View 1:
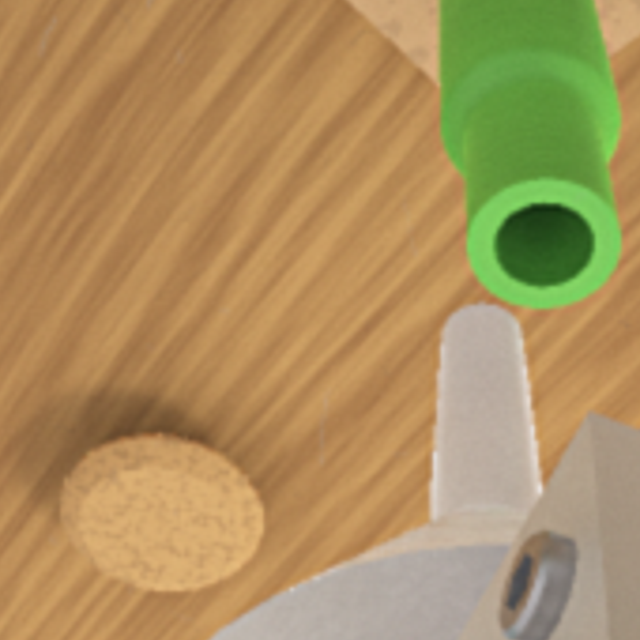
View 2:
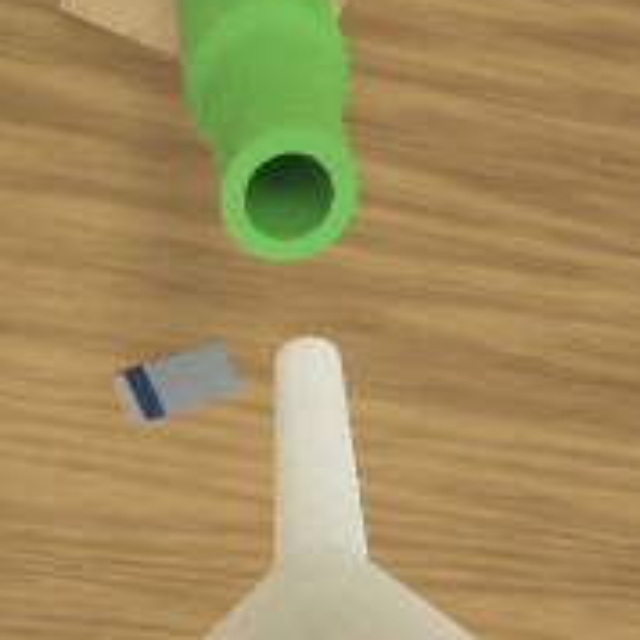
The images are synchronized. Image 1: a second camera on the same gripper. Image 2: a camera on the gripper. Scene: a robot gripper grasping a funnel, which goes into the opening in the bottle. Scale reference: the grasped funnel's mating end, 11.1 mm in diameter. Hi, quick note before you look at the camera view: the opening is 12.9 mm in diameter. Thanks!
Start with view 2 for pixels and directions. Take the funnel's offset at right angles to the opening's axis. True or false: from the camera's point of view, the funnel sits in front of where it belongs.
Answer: False
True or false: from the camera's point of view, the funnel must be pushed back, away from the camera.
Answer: False
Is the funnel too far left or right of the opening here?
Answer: left
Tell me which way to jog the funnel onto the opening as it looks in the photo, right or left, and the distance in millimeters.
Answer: Right, 1.7 millimeters
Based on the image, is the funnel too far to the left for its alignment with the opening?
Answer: Yes
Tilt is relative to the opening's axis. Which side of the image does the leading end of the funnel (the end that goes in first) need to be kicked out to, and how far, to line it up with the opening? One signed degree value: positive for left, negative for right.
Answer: 4°
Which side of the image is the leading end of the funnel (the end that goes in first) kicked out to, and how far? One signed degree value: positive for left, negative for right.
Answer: -4°
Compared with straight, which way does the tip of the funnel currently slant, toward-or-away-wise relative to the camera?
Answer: Toward the camera
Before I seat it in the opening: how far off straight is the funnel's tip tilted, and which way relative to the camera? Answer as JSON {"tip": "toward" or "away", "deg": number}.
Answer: {"tip": "toward", "deg": 2}
